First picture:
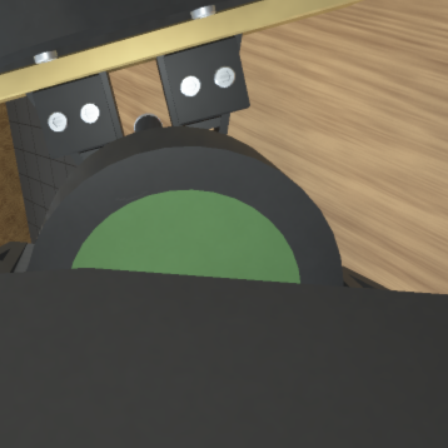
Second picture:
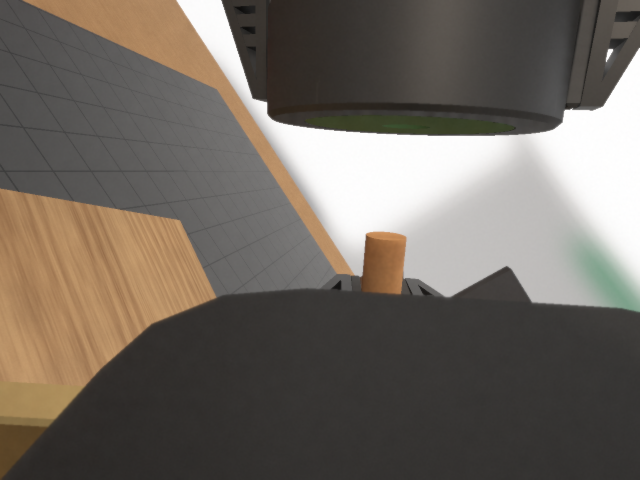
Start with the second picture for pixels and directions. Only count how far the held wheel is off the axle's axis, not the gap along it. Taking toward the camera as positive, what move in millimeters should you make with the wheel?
-4.1 mm
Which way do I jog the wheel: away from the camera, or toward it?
away
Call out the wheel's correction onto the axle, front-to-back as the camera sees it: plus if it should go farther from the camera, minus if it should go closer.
+4.1 mm
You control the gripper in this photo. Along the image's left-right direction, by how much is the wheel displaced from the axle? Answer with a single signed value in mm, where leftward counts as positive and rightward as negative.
-1.8 mm
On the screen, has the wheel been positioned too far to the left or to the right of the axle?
It has been positioned too far to the right.
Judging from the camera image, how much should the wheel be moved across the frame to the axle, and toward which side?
1.8 mm toward the left
